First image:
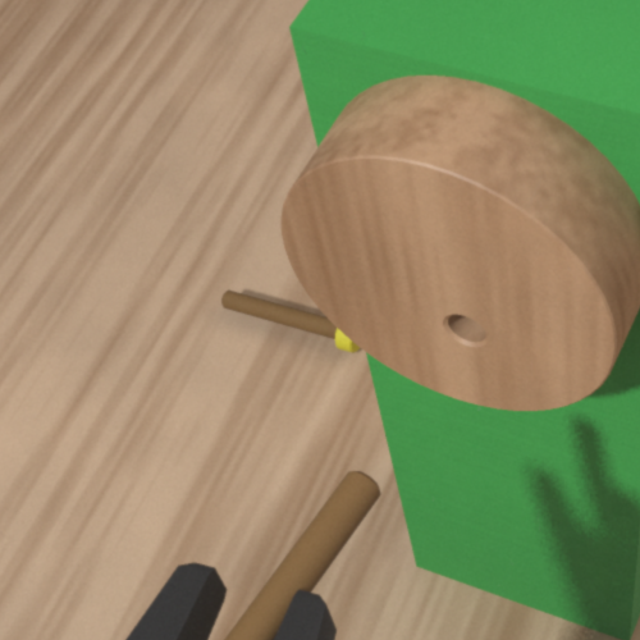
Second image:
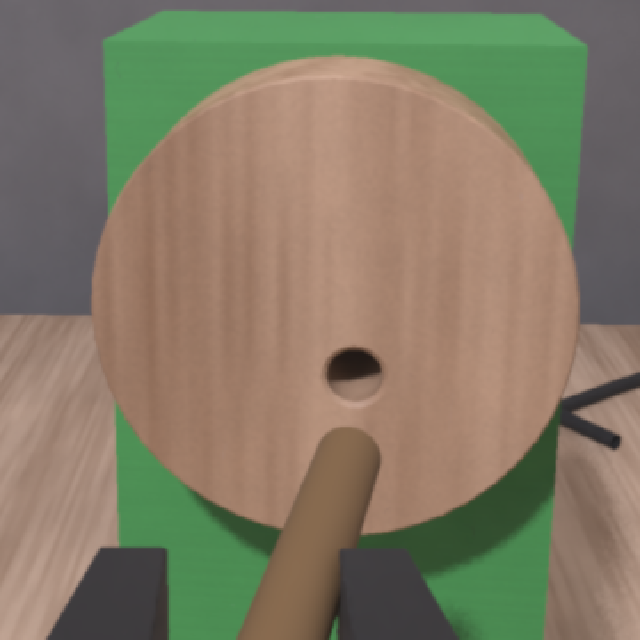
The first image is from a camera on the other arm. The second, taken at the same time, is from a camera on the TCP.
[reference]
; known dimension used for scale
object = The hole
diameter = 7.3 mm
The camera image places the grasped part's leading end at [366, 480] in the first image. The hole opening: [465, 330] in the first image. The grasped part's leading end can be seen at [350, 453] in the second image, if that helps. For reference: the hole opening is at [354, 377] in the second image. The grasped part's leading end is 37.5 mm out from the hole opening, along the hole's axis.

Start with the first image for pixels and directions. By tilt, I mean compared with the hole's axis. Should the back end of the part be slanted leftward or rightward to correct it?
It should be slanted rightward.

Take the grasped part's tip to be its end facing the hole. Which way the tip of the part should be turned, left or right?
It should be turned to the left.

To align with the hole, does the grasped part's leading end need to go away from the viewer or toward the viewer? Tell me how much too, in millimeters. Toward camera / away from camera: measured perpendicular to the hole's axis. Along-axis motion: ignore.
away, 7.4 mm

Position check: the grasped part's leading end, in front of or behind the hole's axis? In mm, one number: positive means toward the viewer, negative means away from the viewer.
7.4

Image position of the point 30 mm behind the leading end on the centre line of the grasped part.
[253, 636]

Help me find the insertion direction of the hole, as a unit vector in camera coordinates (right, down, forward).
[0.39, -0.80, 0.46]

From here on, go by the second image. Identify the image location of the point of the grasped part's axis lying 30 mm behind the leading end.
[285, 634]

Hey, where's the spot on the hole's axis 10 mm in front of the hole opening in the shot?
[352, 409]

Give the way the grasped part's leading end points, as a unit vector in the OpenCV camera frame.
[0.24, -0.24, 0.94]

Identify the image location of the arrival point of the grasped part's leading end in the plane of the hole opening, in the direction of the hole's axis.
[357, 319]

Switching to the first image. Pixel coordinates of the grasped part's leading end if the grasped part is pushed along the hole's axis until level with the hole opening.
[462, 302]
